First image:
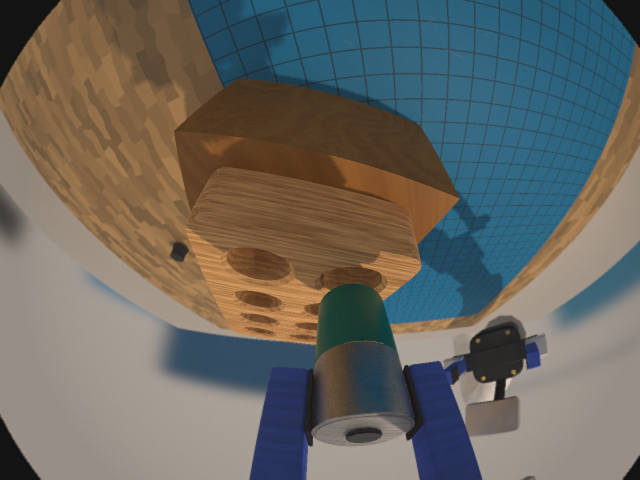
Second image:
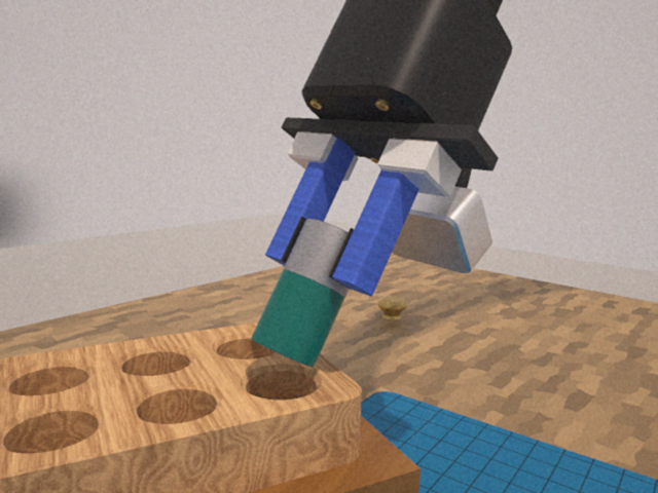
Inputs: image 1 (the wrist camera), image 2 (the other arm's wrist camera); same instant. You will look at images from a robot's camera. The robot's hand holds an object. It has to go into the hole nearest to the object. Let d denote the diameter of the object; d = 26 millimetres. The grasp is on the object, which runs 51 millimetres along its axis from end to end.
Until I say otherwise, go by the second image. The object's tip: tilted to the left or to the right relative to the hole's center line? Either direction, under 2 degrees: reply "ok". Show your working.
Tip at [282, 353]
50 mm back along its center line: [337, 233]
If it were straight, that would be at [283, 220]
The difference has a component of 56.1 px to the right
At about 2.7 px/mm, that's 56.1 / 2.7 = 20.8 mm
Its rear end leans asin(20.8 / 50) = 25° that way, so its tip points to the left
Answer: left
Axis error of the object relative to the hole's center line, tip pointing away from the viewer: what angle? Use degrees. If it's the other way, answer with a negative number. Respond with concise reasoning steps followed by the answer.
If it were straight, the object would be seen about 67° from end-on
It's seen about 87° from end-on
Its rear end leans 87 - 67 = 20° away from the viewer, so its tip points toward the viewer
Answer: -20
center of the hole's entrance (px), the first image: [350, 285]
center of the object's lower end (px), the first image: [351, 310]
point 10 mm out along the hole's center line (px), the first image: [350, 307]
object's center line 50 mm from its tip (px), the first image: [363, 433]
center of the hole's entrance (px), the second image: [281, 380]
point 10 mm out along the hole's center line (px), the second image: [281, 355]
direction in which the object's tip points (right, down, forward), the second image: [-0.41, 0.90, -0.15]
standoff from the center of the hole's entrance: 11.1 mm
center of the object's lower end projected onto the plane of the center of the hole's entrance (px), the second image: [281, 380]
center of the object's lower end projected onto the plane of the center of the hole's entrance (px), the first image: [351, 285]
